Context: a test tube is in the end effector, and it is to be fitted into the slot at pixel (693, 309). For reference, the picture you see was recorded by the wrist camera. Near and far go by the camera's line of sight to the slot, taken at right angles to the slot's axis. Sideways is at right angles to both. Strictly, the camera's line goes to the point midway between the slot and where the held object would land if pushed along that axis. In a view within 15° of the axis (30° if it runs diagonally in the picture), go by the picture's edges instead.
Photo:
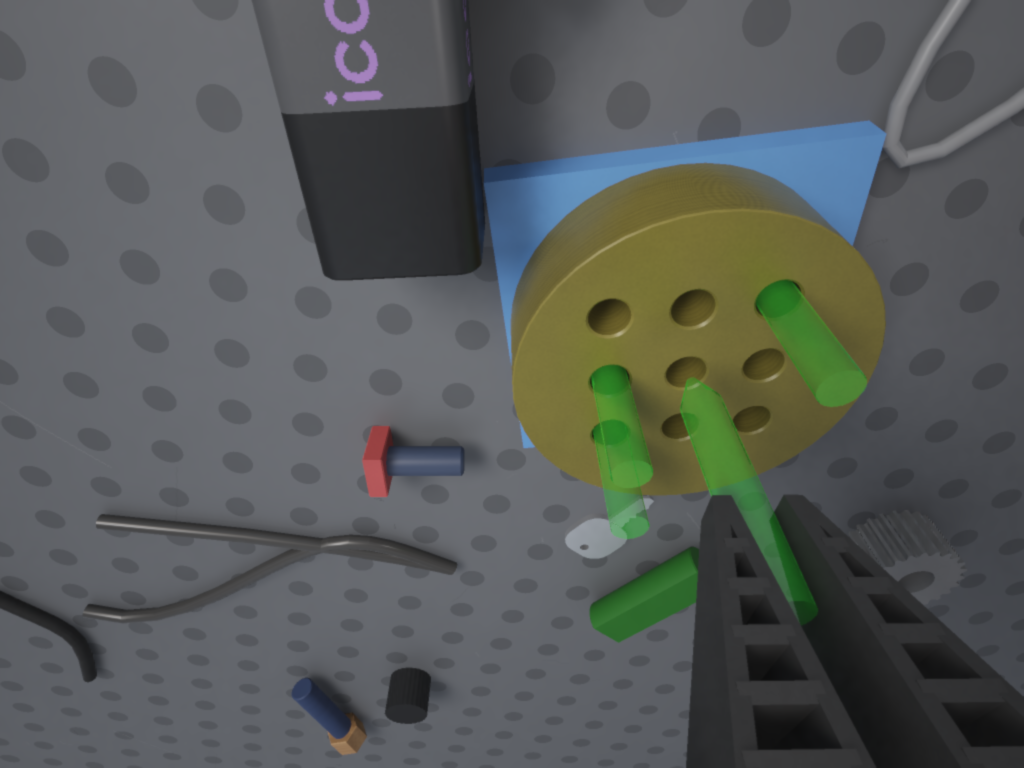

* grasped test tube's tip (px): (691, 381)
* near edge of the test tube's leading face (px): (689, 377)
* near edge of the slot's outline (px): (686, 293)
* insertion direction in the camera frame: [-0.02, -0.65, 0.76]
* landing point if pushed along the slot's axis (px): (678, 349)
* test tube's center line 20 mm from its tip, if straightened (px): (714, 437)
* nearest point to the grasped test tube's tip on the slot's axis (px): (708, 340)
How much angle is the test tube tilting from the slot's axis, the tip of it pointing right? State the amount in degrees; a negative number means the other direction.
0
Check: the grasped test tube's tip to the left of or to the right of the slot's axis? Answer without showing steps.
left
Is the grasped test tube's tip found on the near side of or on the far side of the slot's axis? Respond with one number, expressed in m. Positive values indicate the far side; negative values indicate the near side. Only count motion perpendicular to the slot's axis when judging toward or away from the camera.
0.011
